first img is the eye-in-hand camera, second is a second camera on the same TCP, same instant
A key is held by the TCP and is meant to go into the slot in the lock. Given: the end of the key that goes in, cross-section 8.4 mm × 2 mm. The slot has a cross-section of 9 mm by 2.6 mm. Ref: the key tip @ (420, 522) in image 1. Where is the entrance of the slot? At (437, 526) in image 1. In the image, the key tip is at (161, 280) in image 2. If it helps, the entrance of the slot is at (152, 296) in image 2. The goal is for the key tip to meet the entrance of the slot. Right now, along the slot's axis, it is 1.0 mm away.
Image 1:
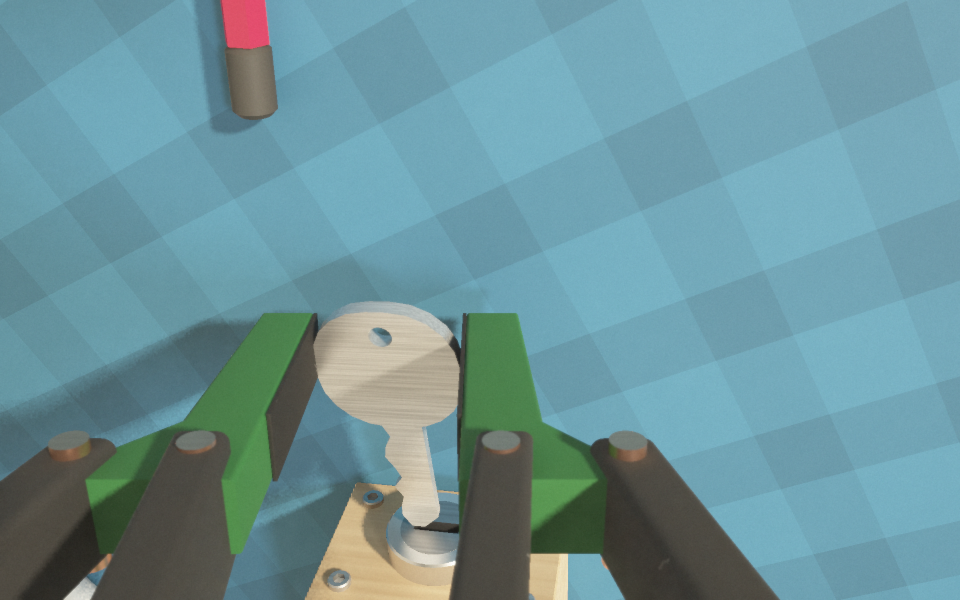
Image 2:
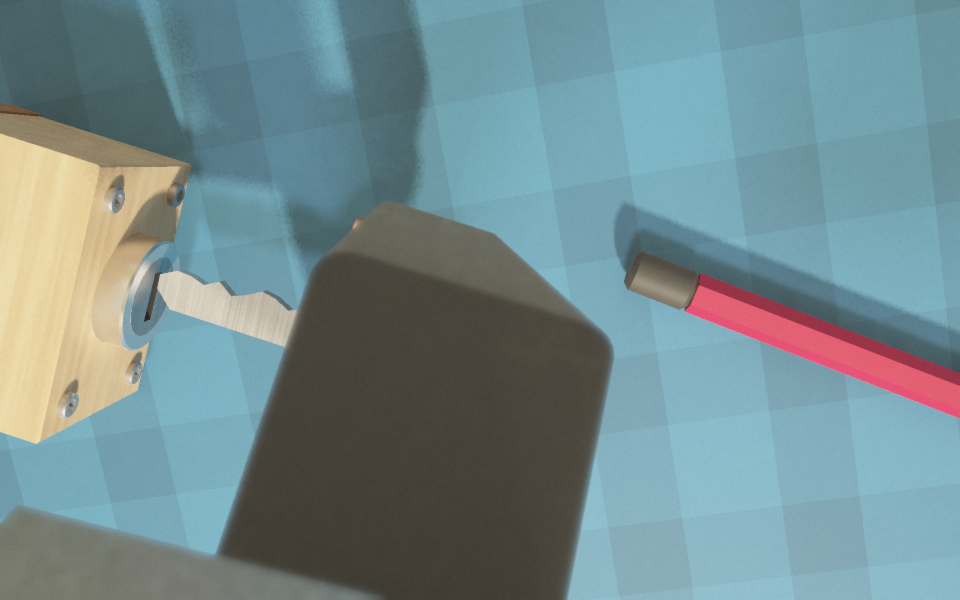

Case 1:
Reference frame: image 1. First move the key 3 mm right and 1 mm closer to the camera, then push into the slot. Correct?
No. Swing the key's tail end 3 degrees right and 5 degrees farther from the camera, pivoting on its tip. Then make that move, and push it straight in.

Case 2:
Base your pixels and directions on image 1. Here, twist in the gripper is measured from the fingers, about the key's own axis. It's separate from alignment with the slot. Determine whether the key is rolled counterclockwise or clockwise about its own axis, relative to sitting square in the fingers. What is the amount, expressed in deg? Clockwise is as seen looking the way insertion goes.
clockwise, 10 degrees

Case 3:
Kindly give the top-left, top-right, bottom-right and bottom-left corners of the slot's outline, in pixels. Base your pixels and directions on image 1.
(416, 519), (461, 524), (458, 534), (413, 529)

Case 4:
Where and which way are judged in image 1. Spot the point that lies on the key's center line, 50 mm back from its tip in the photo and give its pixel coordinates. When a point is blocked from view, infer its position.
(379, 317)

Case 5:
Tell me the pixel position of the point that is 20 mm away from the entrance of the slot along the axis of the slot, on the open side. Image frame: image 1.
(429, 447)

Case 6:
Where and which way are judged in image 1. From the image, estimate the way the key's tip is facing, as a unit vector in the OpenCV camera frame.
[0.09, 0.81, 0.59]

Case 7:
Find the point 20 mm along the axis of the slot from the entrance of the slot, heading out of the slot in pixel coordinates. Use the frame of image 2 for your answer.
(260, 331)

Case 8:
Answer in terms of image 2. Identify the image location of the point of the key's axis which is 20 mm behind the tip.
(266, 314)

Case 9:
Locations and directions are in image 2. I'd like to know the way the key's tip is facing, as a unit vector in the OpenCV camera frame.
[-0.95, -0.29, 0.15]

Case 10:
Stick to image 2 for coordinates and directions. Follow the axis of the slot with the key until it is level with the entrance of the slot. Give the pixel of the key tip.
(156, 278)

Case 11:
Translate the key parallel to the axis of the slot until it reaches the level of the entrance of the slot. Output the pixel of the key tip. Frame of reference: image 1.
(420, 525)
